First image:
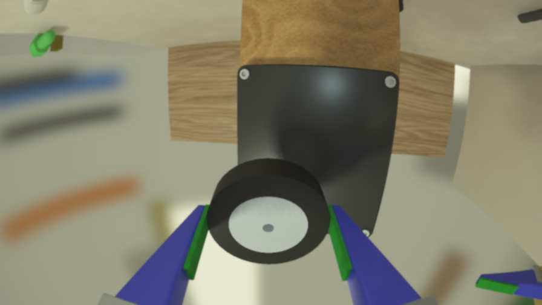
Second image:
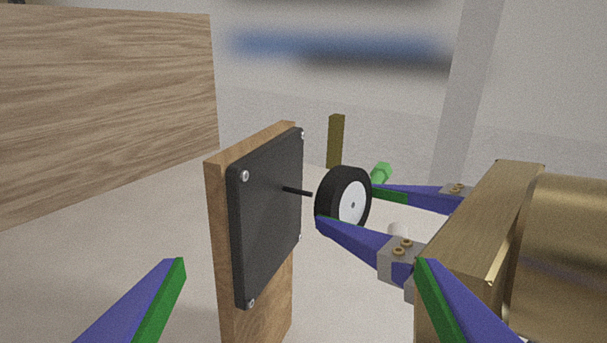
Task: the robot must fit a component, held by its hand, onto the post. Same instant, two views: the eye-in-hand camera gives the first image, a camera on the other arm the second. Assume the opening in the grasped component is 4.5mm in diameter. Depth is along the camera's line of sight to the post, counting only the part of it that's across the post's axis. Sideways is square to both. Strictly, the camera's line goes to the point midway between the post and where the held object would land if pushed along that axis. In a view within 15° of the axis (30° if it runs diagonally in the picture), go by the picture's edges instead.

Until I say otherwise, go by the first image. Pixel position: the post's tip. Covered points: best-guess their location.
(283, 196)

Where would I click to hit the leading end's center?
(268, 206)

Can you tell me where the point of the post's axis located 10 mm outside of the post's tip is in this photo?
(278, 206)

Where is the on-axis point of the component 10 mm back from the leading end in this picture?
(268, 222)

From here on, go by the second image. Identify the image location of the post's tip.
(312, 194)

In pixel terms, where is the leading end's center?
(335, 200)

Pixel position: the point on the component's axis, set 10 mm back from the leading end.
(348, 204)

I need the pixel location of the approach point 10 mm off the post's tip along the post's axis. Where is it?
(326, 198)

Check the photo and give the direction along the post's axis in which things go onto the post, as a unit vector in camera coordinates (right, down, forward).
[-0.92, -0.18, 0.34]

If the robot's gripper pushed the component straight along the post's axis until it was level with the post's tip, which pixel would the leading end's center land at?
(313, 196)

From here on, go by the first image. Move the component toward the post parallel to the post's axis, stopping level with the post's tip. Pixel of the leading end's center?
(278, 191)

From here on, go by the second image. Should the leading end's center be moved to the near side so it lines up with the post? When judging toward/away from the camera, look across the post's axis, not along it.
yes

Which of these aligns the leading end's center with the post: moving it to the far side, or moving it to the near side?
near side

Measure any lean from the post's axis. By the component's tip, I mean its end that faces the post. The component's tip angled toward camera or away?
away

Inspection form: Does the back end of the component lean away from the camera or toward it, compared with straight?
The back end leans 19° toward the camera.

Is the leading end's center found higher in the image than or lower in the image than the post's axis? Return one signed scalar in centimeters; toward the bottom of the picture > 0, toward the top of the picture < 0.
0.05
